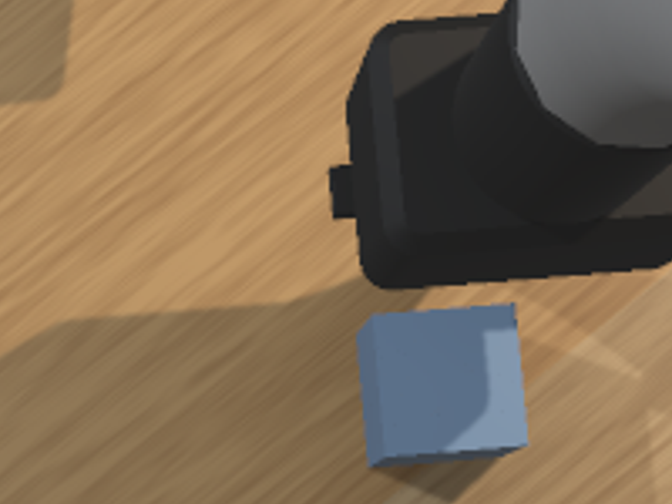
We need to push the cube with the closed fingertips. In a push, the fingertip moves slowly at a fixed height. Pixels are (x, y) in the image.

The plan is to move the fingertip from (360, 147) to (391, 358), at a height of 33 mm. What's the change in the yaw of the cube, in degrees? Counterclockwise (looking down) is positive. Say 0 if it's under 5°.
16
